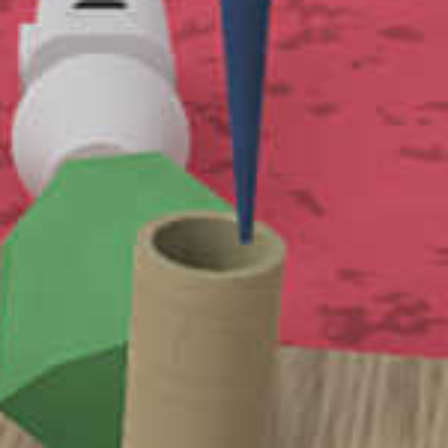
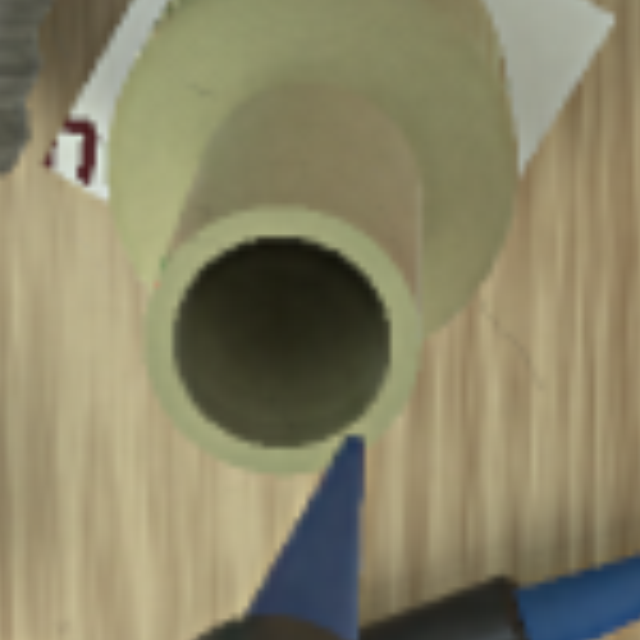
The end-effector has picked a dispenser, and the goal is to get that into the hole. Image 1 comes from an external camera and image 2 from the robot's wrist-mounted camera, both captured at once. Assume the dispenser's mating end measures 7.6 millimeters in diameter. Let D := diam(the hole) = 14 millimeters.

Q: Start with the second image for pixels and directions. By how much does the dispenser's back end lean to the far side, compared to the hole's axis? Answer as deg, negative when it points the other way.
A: 1
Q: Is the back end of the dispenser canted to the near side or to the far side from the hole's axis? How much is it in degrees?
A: 1° to the far side
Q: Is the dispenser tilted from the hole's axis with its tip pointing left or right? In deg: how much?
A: 4° right
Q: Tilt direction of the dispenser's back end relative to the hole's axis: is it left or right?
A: Left
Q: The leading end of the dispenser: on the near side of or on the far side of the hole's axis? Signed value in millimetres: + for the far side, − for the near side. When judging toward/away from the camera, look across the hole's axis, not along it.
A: 5
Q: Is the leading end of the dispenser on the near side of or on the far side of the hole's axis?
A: Far side
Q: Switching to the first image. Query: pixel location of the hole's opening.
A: (210, 243)
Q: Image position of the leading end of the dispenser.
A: (245, 241)
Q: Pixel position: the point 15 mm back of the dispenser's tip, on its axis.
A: (245, 122)
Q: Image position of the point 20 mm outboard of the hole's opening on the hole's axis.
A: (221, 87)
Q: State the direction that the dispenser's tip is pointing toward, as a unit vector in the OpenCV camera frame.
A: [0.03, 0.95, 0.31]
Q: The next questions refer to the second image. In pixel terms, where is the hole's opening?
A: (281, 343)
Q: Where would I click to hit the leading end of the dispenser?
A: (353, 445)
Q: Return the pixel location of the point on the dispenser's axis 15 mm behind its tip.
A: (330, 527)
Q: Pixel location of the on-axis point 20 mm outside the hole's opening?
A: (265, 437)
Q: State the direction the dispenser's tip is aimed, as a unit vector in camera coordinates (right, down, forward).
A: [0.08, -0.36, 0.93]
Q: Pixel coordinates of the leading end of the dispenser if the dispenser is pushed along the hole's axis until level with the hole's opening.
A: (355, 427)
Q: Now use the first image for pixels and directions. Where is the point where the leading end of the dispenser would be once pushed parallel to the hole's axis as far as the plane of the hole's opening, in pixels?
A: (243, 270)
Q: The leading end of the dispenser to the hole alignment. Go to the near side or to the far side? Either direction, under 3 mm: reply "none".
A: Far side
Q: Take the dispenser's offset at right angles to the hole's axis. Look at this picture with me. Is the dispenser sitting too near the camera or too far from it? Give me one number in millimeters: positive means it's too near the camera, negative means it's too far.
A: +6 mm
